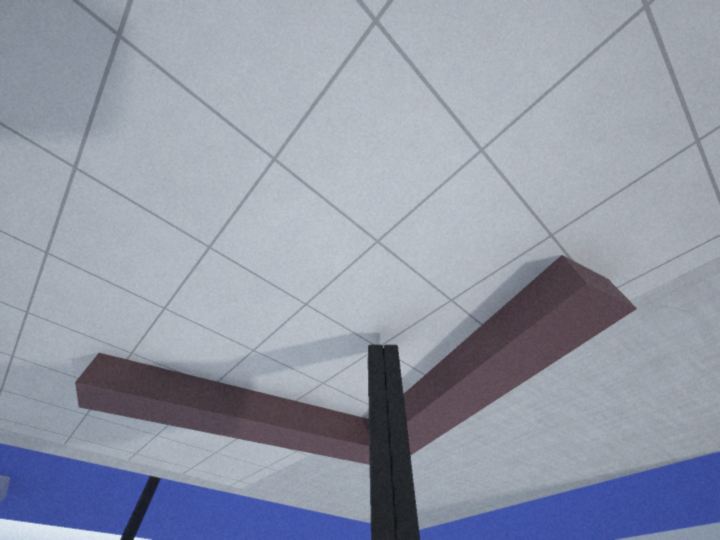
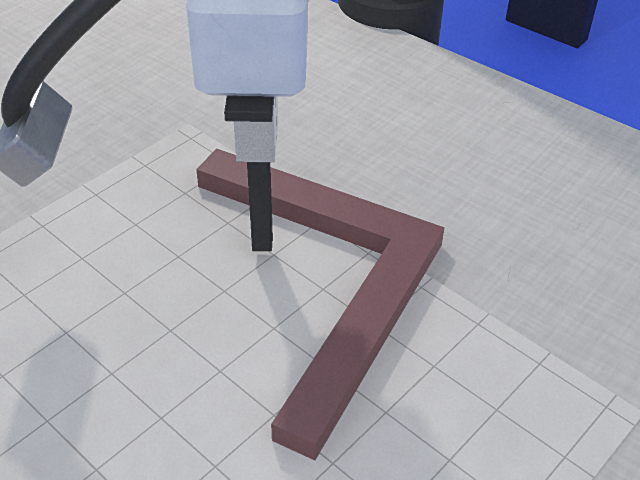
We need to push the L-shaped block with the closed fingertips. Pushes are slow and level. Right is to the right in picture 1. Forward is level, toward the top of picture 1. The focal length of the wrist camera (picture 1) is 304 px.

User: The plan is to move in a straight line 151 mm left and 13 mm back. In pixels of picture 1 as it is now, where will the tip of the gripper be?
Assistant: [43, 369]

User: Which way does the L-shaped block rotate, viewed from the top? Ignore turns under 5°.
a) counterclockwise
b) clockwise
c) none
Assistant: c
